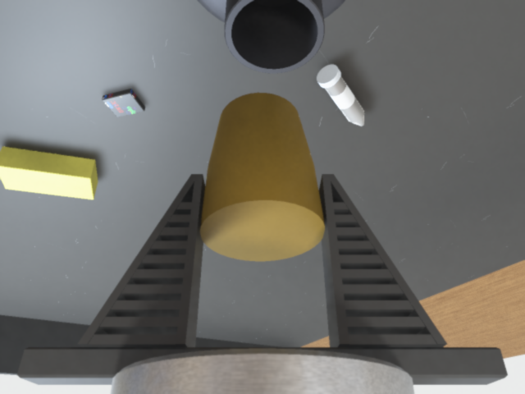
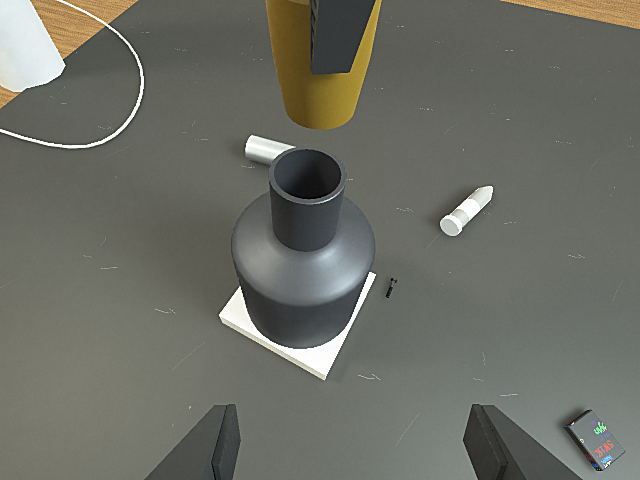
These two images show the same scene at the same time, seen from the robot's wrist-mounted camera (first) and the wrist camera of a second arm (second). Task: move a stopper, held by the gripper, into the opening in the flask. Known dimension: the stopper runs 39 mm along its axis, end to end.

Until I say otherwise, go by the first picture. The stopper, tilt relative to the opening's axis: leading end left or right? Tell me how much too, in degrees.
left, 1°

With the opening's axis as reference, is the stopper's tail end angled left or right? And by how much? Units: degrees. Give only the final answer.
right, 1°

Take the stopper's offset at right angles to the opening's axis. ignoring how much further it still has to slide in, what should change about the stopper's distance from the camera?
make it closer

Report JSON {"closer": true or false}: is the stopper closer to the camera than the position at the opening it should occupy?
{"closer": false}

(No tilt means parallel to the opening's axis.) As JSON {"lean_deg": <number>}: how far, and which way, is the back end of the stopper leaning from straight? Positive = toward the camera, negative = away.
{"lean_deg": 2}

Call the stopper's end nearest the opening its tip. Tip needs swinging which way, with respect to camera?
Toward the camera.

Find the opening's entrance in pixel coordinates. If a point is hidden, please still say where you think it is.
[274, 35]

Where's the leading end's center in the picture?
[259, 122]

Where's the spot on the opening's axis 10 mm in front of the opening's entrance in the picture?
[274, 54]

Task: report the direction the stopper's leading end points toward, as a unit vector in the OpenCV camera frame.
[-0.02, -0.83, 0.56]

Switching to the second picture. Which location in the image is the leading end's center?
[319, 106]

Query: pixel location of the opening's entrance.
[307, 172]

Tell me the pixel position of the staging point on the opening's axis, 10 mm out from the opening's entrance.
[308, 156]

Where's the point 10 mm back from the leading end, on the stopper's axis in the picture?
[320, 80]

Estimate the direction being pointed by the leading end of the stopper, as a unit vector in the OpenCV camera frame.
[-0.03, 0.55, 0.83]

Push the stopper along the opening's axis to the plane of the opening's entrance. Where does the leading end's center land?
[314, 180]

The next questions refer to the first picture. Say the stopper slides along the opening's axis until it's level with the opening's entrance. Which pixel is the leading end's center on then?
[260, 40]

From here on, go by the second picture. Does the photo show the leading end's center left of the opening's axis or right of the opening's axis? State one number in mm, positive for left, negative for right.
-3.0

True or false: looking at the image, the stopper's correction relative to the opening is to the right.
False

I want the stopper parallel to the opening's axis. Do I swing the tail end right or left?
right

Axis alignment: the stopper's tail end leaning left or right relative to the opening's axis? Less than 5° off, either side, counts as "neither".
neither
